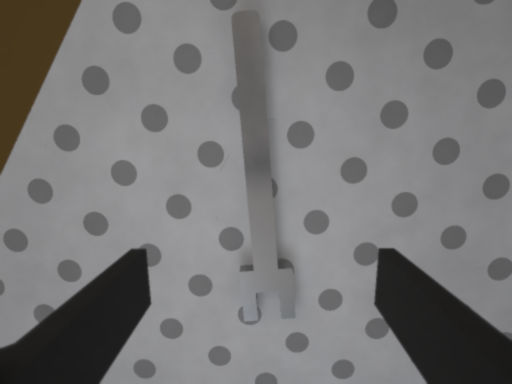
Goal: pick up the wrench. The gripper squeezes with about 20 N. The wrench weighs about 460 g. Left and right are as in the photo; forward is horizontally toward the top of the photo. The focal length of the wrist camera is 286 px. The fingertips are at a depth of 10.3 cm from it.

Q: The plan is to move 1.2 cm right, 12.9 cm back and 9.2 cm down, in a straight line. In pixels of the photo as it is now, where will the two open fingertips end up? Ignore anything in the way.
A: (222, 372) and (329, 373)

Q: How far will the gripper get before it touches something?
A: All the way
